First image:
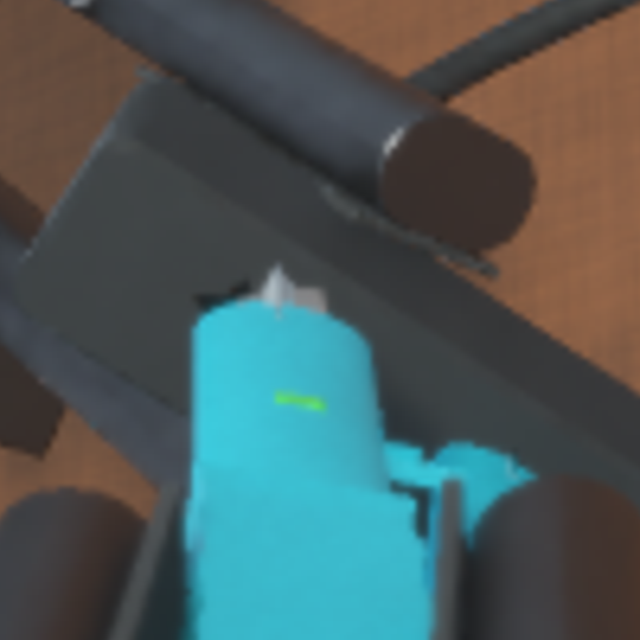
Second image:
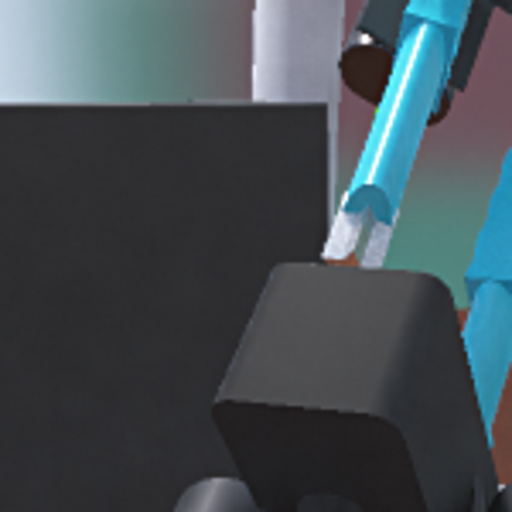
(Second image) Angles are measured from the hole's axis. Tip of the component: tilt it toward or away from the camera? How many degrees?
Away, 7°
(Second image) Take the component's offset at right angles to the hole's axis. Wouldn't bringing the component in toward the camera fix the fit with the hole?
Yes
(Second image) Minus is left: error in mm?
-7 mm
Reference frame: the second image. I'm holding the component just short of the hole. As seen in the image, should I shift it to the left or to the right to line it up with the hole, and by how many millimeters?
To the right, 7 mm
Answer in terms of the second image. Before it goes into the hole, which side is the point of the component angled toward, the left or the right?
It's angled toward the right.
